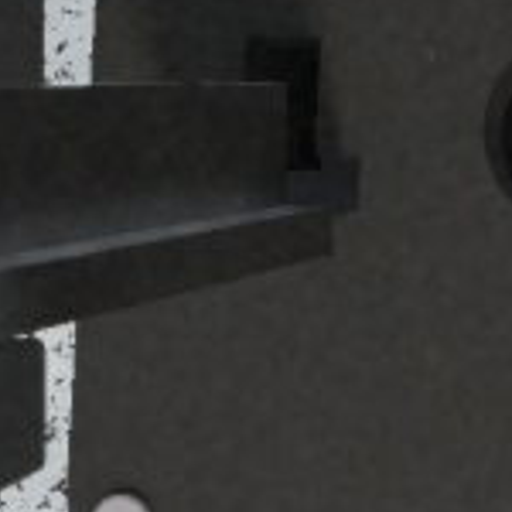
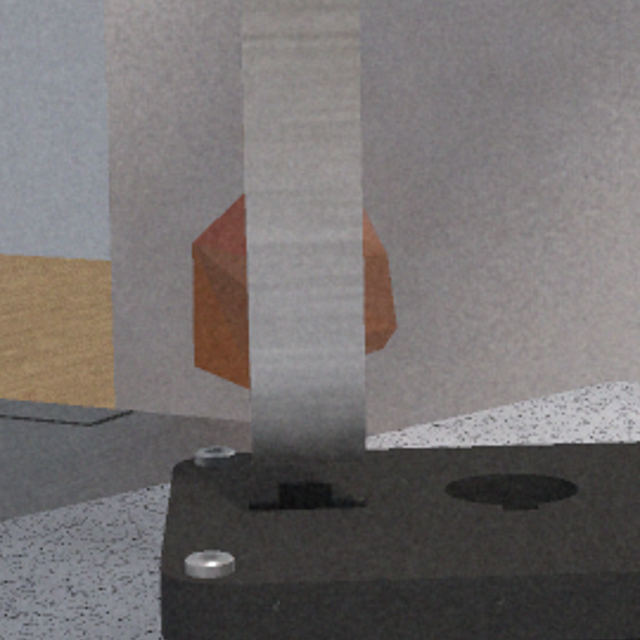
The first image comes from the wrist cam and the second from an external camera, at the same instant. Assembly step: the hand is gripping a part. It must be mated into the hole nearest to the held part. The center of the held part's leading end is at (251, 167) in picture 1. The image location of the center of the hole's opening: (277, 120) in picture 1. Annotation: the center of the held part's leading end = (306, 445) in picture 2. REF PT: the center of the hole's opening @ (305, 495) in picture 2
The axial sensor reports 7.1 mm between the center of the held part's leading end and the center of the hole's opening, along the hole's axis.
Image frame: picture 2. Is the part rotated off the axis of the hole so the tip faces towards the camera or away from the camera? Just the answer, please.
Away
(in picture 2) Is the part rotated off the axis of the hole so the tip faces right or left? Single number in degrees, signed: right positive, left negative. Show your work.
Tip at (306, 445)
50 mm back along its center line: (297, 34)
If it were straight, that would be at (299, 30)
The difference has a component of 1.9 px left
At about 8.53 px/mm, that's 1.9 / 8.53 = 0.2 mm
Its tail end leans asin(0.2 / 50) = 0° that way
Answer: 0
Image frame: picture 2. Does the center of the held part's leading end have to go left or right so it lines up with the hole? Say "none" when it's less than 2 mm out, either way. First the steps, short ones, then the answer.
Tip at (306, 445), hole at (305, 495)
Gap along the axis ≈ 7.1 mm
Pushed straight in, it lands at (308, 503)
Its miss has a component of 2.0 px right
Scale that way ≈ 8.21 px/mm
Offset = 2.0 / 8.21 = 0.2 mm
Answer: none
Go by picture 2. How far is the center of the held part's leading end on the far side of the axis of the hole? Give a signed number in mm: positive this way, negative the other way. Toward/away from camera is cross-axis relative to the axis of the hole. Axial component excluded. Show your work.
Picture 2: tip at (306, 445), hole at (305, 495)
Picture 1: tip at (251, 167), hole at (277, 120)
Let g be the gap along the axis, d the offset away from picture 2's camera, and s the offset to the right in picture 2
s ≈ 0.2 mm
In picture 2 it looks 5.9 mm out along the axis: 0.97 g + 0.23 d = 5.9
In picture 1 it looks 4.2 mm across the axis (down is positive): -0.98 d - 0.22 s = 4.2
Solving: g = 7.1 mm, d = -4.3 mm
Answer: -4.3
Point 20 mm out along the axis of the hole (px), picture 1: (200, 97)
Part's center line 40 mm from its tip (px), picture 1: (58, 190)
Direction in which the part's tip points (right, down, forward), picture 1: [0.38, 0.09, 0.92]
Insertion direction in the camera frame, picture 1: [0.37, 0.19, 0.91]
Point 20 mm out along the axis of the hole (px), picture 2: (302, 334)
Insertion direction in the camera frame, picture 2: [0.01, 0.99, 0.10]
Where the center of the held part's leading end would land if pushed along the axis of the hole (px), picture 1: (277, 173)
